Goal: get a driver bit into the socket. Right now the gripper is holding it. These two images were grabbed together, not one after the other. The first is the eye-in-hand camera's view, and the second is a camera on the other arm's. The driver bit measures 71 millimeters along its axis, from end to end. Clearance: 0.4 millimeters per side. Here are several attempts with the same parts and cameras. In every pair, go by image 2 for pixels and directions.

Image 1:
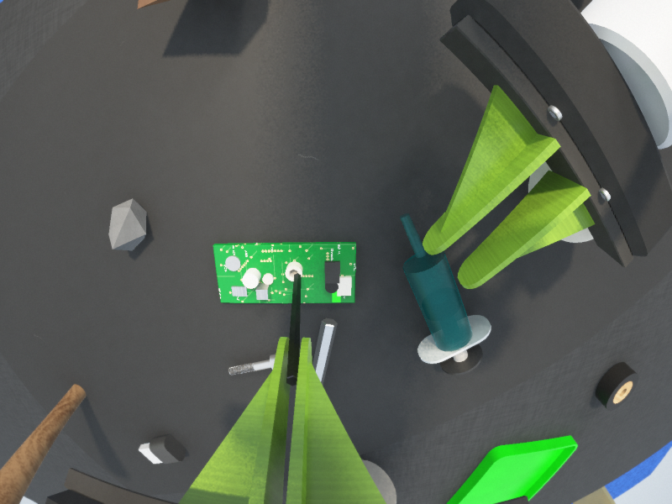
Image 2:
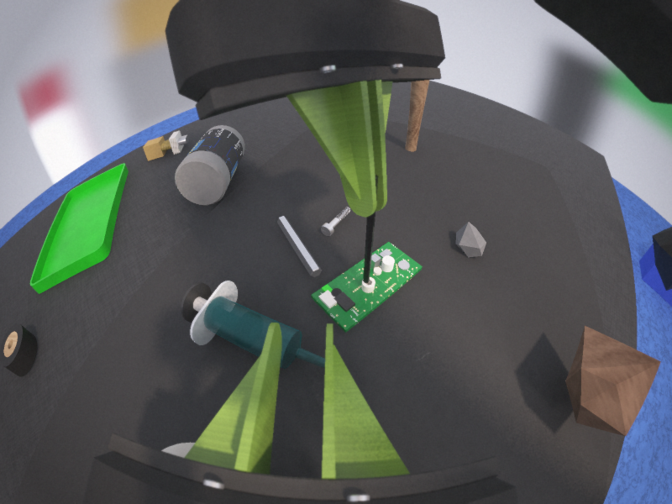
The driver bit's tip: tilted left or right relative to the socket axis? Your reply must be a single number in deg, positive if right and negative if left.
2
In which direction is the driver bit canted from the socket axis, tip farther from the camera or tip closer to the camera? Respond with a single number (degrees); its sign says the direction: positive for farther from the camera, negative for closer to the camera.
2
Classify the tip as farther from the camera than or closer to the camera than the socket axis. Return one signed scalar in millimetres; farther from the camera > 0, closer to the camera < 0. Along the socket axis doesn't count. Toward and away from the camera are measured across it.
-1.3
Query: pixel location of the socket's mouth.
(368, 282)

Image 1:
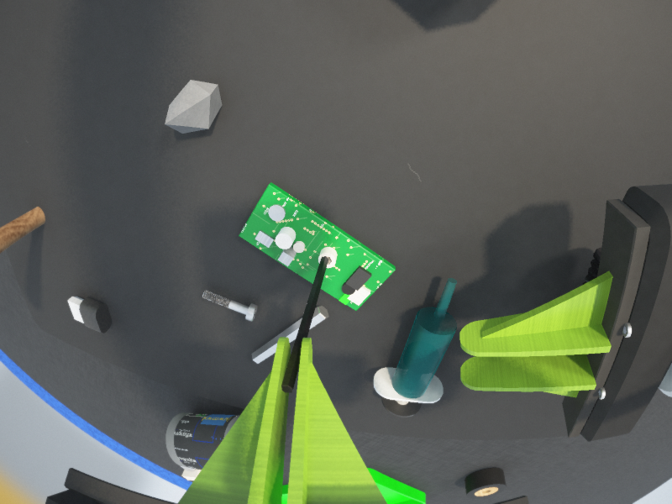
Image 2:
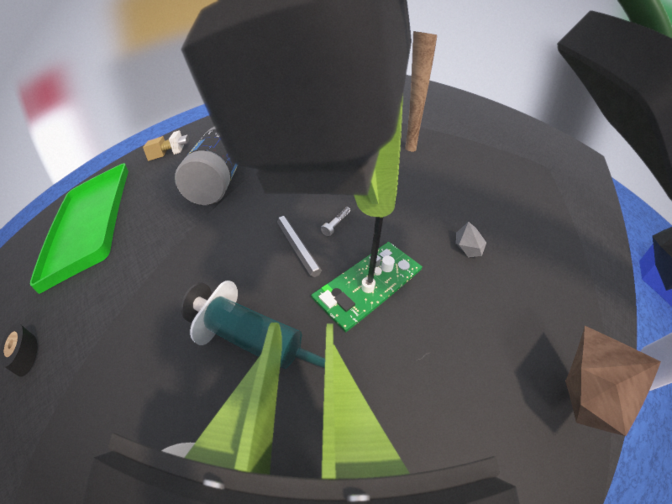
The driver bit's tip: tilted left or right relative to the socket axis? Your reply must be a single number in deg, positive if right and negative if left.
0
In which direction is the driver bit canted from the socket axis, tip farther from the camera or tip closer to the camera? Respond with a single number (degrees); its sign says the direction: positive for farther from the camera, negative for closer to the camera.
0
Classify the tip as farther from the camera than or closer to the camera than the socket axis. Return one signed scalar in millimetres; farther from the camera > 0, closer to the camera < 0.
0.9
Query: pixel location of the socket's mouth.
(368, 282)

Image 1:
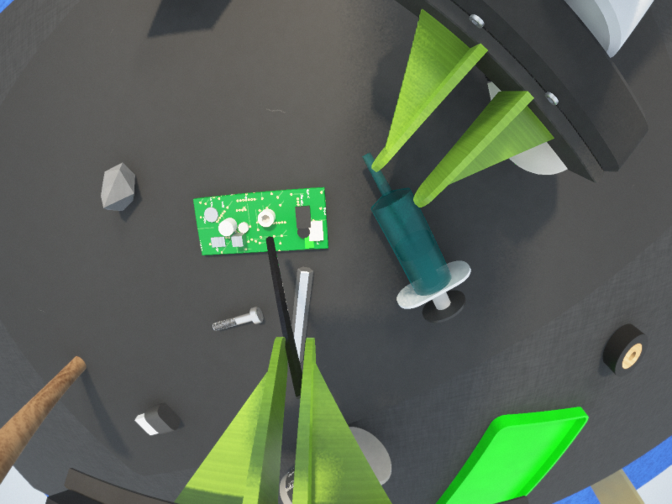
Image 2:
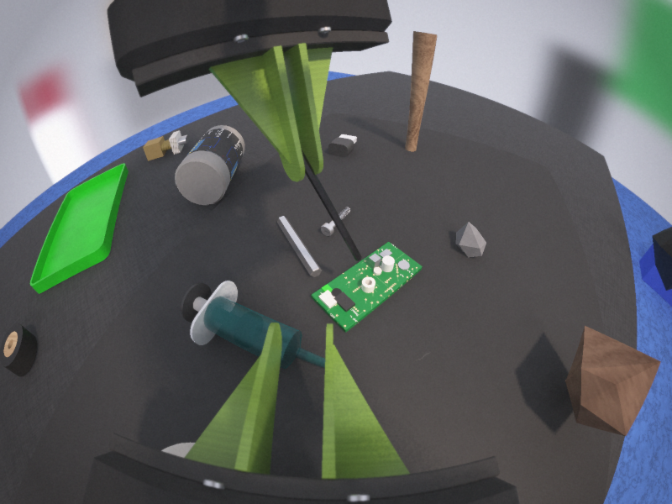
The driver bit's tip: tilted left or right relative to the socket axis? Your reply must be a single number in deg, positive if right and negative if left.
27
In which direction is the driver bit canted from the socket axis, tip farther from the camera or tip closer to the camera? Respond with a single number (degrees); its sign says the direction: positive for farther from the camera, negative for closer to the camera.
-4
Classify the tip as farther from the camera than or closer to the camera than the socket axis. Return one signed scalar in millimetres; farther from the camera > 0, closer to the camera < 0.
-1.8
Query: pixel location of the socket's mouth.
(368, 282)
